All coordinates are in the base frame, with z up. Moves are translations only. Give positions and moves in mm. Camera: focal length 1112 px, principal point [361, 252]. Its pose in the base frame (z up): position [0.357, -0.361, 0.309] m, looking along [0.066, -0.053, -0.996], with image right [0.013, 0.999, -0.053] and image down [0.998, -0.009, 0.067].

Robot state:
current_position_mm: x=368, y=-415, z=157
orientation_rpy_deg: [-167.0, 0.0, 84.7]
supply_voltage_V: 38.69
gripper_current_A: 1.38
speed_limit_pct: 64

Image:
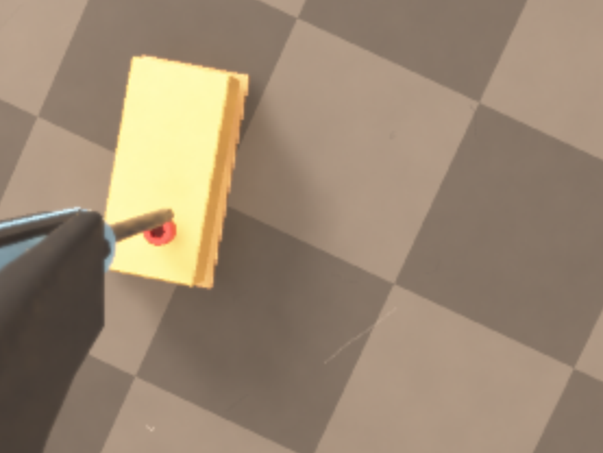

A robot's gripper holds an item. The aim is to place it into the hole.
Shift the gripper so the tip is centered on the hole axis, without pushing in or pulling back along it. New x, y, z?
x=372, y=-419, z=157
